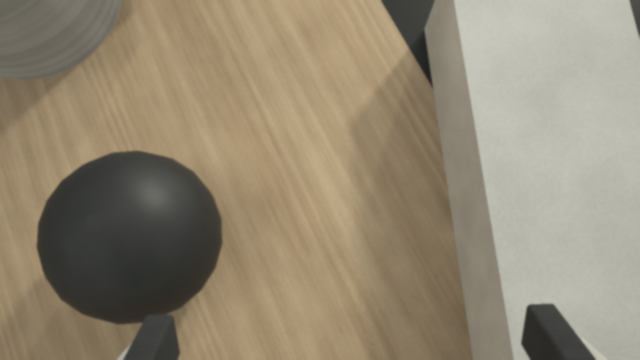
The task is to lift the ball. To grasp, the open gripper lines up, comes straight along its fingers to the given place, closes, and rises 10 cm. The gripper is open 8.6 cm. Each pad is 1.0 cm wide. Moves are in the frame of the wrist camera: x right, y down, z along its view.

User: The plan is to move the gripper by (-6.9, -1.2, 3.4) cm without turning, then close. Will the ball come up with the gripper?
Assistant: Yes.

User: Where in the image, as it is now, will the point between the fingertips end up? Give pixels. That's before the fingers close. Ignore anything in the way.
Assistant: (130, 259)

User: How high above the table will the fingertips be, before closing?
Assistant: 3.1 cm

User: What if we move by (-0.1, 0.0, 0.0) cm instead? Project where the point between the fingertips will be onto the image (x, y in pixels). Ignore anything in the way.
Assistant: (347, 329)

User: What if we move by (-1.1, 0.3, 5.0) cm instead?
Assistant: (311, 294)

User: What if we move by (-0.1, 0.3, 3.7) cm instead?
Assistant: (338, 302)

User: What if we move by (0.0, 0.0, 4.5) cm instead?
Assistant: (341, 287)

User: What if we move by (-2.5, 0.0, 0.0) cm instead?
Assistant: (250, 329)
